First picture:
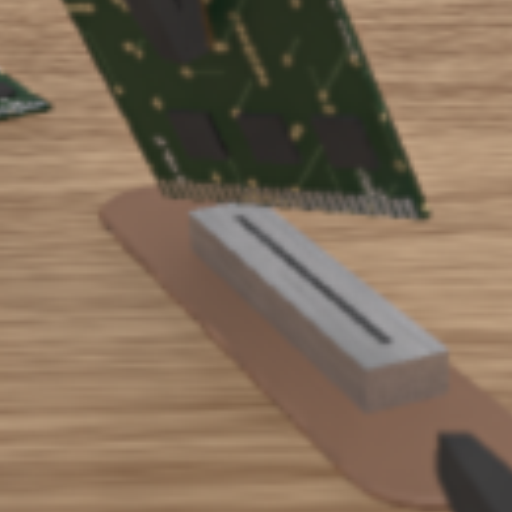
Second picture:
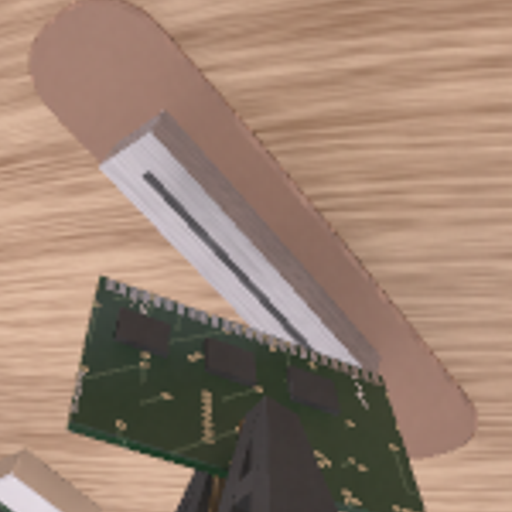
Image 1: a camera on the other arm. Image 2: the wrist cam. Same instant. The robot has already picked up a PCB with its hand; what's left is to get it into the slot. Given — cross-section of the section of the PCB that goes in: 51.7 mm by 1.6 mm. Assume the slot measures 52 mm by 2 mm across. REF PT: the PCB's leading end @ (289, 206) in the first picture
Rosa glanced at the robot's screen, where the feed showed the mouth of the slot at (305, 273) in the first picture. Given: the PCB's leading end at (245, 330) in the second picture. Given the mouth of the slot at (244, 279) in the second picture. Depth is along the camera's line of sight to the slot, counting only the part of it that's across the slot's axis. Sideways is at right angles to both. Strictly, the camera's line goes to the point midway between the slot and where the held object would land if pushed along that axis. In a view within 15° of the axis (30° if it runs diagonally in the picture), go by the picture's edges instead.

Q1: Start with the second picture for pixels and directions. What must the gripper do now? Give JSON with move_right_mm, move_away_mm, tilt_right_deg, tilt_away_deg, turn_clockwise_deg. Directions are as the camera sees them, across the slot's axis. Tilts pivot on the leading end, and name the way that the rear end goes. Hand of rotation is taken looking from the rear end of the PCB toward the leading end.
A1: {"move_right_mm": -3.2, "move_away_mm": -0.7, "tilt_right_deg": -12, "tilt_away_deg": 20, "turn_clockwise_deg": 27}

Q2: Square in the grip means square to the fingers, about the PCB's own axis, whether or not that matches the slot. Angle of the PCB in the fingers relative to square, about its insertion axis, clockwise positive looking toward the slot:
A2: -13°

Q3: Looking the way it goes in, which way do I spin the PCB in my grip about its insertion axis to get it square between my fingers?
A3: Clockwise

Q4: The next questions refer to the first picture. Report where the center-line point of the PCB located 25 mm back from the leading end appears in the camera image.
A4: (226, 73)

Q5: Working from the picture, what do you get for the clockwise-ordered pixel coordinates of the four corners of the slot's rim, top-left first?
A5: (232, 217), (242, 215), (393, 341), (381, 343)

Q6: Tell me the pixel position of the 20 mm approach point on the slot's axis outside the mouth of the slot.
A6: (304, 152)

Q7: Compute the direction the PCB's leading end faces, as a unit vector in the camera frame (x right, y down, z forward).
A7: [0.40, 0.77, 0.50]

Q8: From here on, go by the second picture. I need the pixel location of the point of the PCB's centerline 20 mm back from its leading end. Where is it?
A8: (251, 397)

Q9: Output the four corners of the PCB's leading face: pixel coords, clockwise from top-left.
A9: (104, 275), (378, 373), (374, 380), (100, 284)

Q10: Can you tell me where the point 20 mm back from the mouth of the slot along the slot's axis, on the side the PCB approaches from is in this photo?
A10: (211, 361)

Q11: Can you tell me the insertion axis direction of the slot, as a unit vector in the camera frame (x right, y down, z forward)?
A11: [0.18, -0.77, 0.61]

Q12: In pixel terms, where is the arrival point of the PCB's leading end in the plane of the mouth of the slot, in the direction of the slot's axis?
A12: (260, 289)

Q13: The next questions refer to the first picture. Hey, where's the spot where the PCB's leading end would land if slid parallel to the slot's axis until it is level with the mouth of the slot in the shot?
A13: (290, 267)
